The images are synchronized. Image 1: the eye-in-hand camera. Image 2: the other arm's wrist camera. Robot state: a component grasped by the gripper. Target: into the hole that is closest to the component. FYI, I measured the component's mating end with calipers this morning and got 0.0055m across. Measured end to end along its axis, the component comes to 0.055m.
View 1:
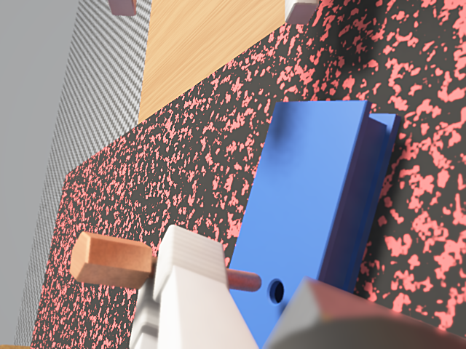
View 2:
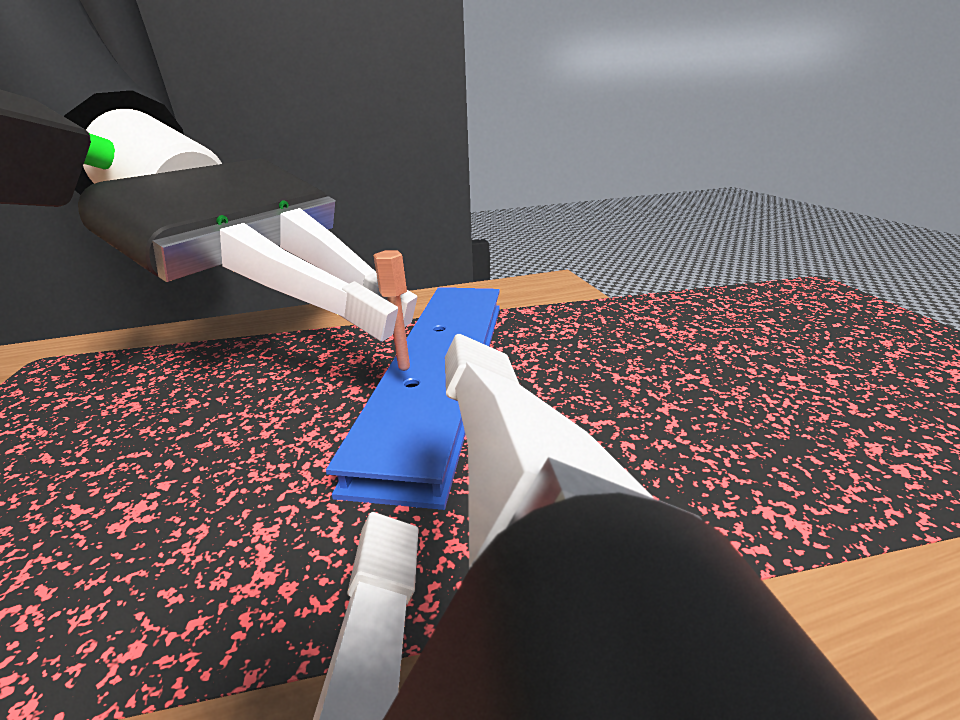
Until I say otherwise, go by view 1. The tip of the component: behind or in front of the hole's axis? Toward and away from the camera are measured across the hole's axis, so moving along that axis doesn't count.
in front
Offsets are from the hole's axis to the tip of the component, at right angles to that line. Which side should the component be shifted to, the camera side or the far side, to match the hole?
The far side, 2.3 mm.
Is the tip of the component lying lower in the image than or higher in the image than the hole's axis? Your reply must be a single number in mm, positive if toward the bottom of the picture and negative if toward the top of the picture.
-1.7
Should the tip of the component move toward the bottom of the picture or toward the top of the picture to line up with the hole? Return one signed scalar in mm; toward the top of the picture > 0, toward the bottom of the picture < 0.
-1.7
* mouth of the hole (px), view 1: (275, 292)
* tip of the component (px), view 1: (259, 283)
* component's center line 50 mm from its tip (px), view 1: (98, 258)
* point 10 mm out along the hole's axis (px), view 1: (249, 287)
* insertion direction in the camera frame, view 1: [0.82, 0.25, 0.52]
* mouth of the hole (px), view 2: (411, 382)
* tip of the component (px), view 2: (404, 370)
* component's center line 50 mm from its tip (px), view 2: (389, 265)
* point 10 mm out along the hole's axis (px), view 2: (409, 364)
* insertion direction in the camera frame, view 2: [0.03, 0.87, 0.49]
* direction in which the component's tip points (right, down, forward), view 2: [0.05, 0.87, 0.48]
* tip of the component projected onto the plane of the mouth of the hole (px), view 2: (406, 384)
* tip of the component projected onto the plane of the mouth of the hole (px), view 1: (280, 287)
